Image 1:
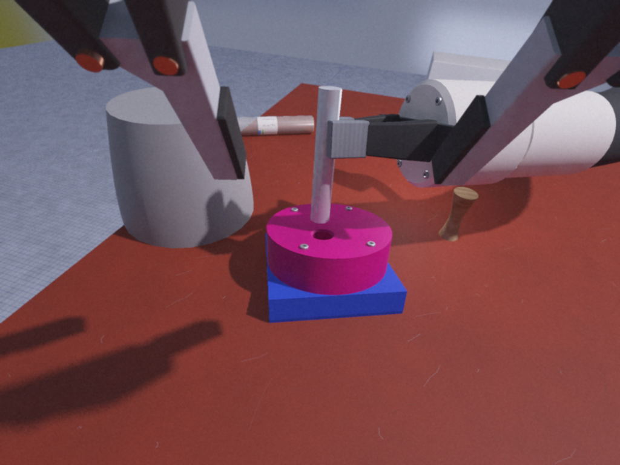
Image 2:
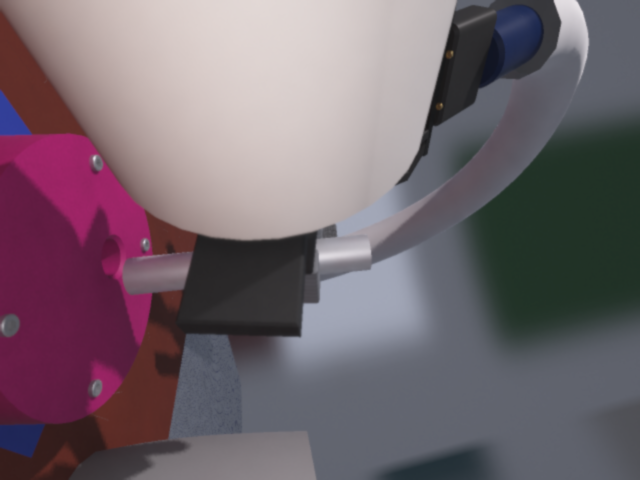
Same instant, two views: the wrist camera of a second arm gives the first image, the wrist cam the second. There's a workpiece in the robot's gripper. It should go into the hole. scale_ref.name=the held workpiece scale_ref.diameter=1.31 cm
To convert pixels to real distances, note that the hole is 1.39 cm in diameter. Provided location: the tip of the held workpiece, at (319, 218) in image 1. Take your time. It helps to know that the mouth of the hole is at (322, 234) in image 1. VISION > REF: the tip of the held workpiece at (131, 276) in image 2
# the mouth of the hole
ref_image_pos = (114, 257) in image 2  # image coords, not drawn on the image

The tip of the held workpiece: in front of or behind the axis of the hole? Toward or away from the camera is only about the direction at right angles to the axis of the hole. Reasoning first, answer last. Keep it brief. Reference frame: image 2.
Image 2: tip at (131, 276), hole at (114, 257)
Image 1: tip at (319, 218), hole at (322, 234)
Let g be the gap along the axis, d the offset away from image 2's camera, and s the offset downward in image 2
s ≈ 7.1 mm
In image 2 it looks 5.2 mm out along the axis: 0.88 g + 0.48 d - 0.01 s = 5.2
In image 1 it looks 10.8 mm out along the axis: 0.89 g - 0.34 d + 0.3 s = 10.8
Solving: g = 8.2 mm, d = -4.0 mm
=> In front
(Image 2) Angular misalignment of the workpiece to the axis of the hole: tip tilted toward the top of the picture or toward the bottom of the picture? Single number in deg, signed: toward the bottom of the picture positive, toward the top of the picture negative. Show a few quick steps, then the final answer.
Tip at (131, 276)
50 mm back along its center line: (271, 261)
If it were straight, that would be at (271, 272)
The difference has a component of 10.8 px toward the top of the picture
At about 2.8 px/mm, that's 10.8 / 2.8 = 3.9 mm
Its tail end leans asin(3.9 / 50) = 4° that way, so its tip points toward the bottom of the picture
=> +4
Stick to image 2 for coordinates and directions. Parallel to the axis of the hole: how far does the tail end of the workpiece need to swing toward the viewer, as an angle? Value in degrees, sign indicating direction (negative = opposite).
+3
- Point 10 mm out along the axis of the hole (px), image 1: (323, 221)
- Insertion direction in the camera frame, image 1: [-0.04, 0.89, 0.45]
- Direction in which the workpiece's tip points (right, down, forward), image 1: [-0.05, 0.85, 0.53]
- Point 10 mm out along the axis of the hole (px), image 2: (141, 256)
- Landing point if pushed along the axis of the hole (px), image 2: (108, 277)
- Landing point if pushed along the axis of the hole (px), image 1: (319, 229)
